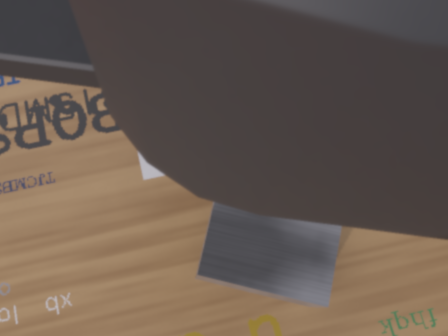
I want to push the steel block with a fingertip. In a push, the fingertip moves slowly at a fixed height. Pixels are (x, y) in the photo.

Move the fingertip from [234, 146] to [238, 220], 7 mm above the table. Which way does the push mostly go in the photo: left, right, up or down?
down

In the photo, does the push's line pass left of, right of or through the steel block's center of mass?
Left of it

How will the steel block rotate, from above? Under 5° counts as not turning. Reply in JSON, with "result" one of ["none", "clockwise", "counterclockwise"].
{"result": "counterclockwise"}
